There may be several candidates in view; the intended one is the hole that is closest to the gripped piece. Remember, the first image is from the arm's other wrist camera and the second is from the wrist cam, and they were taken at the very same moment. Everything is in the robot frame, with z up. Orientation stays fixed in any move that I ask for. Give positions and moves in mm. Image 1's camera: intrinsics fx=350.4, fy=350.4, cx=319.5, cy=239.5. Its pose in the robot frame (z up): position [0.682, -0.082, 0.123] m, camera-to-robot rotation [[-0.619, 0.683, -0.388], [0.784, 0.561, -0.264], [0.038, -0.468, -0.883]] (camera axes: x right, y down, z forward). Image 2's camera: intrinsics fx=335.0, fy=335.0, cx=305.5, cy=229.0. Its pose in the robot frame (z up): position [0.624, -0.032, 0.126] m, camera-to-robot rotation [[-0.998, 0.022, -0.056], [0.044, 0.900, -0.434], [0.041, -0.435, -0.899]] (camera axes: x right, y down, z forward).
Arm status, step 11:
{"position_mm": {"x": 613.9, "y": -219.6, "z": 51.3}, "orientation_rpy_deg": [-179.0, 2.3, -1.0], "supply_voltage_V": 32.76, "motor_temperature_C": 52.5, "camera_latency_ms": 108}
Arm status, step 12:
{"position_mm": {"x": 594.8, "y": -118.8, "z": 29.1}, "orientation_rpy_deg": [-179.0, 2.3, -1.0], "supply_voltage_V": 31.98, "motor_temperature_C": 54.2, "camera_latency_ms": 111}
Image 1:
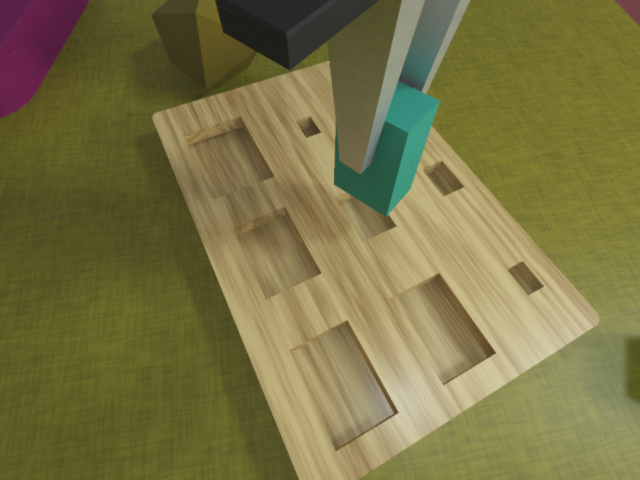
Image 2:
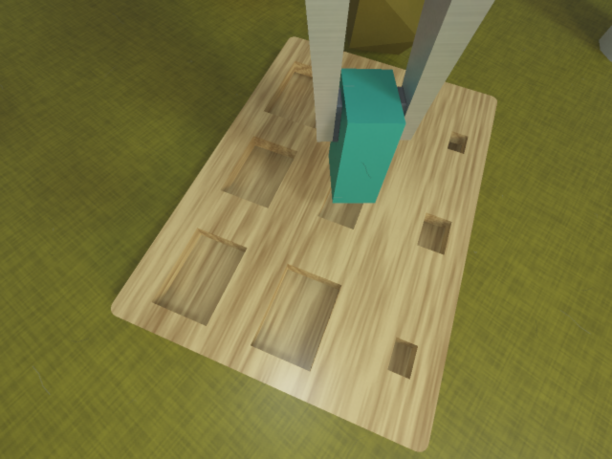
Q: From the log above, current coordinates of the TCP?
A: {"x": 594.8, "y": -118.8, "z": 29.1}
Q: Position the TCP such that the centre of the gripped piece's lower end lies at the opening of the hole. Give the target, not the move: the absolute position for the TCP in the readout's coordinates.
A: {"x": 594.8, "y": -118.8, "z": 9.7}
